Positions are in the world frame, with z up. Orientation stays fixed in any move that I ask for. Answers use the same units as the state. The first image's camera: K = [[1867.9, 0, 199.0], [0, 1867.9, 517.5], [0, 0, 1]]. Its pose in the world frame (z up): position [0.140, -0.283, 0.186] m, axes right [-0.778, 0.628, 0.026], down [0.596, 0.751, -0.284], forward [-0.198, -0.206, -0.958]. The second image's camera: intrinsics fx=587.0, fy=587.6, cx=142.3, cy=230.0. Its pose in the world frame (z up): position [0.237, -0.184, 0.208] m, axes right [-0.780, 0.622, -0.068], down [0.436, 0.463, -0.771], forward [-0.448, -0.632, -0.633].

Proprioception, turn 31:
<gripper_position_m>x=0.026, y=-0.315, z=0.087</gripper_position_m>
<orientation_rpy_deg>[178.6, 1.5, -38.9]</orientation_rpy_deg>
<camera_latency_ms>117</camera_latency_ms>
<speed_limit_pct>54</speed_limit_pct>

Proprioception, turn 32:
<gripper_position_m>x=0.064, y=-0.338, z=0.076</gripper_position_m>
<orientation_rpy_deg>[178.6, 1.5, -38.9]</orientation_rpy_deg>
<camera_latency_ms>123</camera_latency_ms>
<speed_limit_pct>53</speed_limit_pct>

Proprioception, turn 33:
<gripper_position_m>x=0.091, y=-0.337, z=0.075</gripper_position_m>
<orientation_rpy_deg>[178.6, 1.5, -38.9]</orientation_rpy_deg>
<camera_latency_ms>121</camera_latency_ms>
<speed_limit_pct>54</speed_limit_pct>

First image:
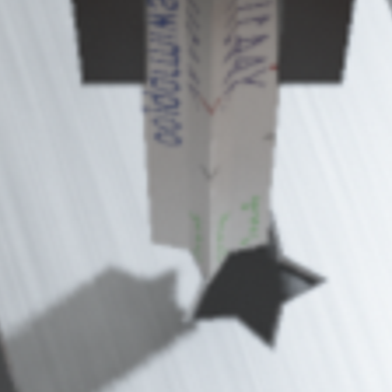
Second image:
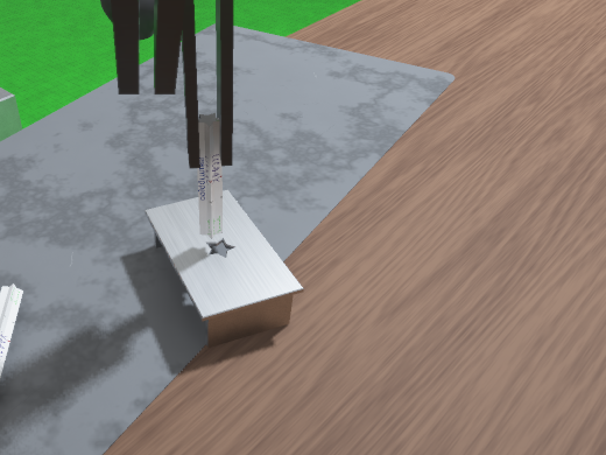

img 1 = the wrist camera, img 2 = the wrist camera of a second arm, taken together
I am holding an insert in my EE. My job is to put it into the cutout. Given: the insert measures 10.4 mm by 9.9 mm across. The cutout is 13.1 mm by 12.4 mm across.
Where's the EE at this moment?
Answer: x=0.091, y=-0.337, z=0.075
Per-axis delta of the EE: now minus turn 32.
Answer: x=0.027, y=0.001, z=-0.001
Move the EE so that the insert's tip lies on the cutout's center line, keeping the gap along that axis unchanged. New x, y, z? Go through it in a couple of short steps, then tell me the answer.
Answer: Now at x=0.091, y=-0.337, z=0.075
Move by x=-0.002, y=0.003, z=0.000
x: 0.091 - 0.002 = 0.089
y: -0.337 + 0.003 = -0.334
z: 0.075 + 0.000 = 0.075
Answer: x=0.089, y=-0.334, z=0.075
